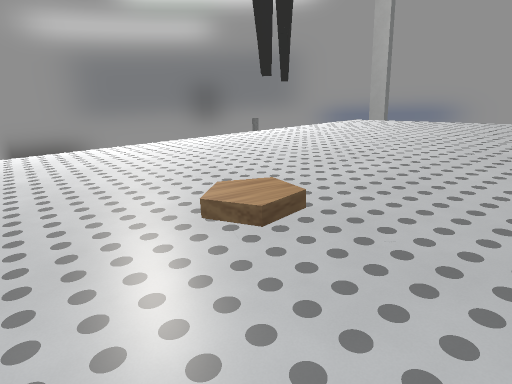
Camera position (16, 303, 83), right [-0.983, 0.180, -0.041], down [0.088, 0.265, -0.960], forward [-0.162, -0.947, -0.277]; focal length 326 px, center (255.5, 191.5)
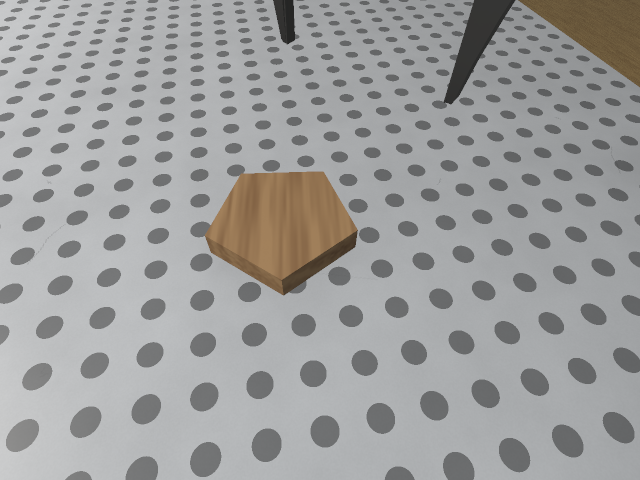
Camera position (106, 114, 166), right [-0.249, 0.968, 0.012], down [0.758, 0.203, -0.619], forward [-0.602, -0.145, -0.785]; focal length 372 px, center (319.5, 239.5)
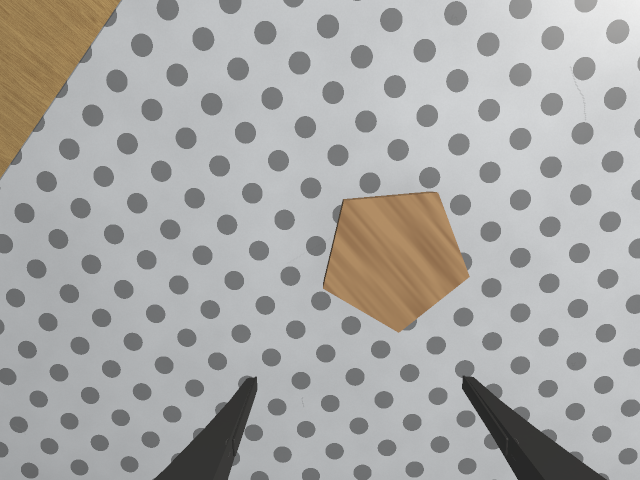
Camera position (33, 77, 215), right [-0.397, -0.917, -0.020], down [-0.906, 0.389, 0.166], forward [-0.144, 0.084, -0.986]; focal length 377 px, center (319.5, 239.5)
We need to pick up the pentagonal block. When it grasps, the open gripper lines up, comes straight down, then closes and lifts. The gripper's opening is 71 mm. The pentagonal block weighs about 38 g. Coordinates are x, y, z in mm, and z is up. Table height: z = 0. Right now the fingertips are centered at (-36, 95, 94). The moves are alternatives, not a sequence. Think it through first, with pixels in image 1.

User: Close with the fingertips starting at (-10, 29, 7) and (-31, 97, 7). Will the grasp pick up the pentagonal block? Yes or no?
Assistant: Open fingertips: (232, 189) and (273, 212)
Their height above the table: 7 mm
Way in: a finger hits the pentagonal block at (272, 202).
Answer: No

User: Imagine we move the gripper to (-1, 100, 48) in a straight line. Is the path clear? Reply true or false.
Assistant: Path of the gripper's tip: (277, 79) to (226, 156)
Height above the table: 94 mm to 48 mm
Nothing is in the way.
Answer: true
